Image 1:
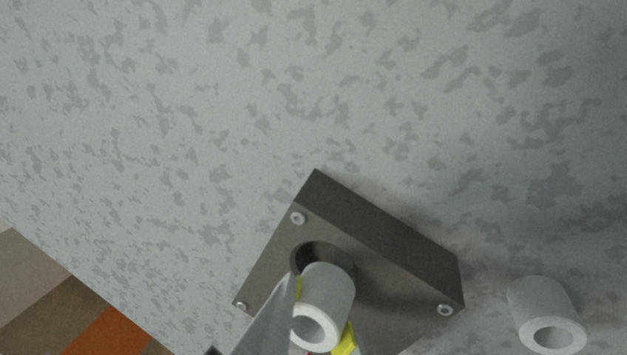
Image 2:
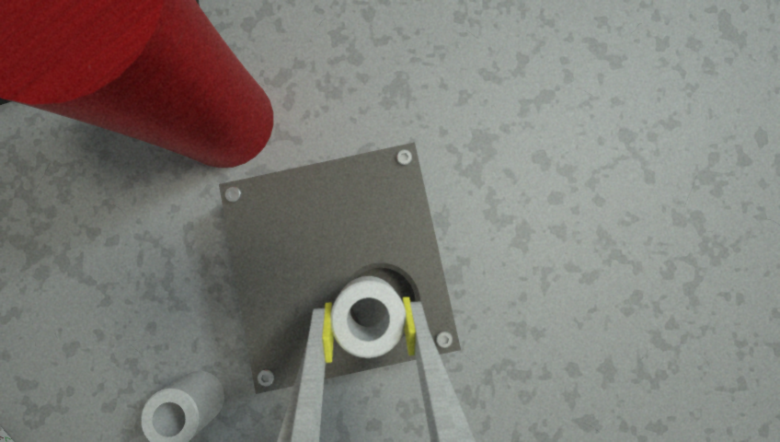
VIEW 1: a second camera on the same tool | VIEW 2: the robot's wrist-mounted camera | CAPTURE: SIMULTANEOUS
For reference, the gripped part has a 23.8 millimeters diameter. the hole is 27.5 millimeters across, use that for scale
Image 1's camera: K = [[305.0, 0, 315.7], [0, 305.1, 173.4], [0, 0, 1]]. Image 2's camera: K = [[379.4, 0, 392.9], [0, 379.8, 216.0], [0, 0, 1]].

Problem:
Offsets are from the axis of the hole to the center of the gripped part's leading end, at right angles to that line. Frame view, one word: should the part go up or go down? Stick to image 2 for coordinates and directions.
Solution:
up
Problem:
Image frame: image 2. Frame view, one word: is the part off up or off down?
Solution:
down
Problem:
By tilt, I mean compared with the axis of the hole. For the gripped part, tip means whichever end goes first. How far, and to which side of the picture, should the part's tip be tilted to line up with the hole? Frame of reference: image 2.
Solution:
5° to the right
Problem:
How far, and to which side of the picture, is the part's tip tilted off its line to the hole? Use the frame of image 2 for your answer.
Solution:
5° to the left
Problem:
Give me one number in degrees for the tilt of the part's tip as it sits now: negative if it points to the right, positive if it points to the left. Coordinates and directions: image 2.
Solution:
+5°
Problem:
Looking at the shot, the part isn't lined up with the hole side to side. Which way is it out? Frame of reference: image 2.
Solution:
Left
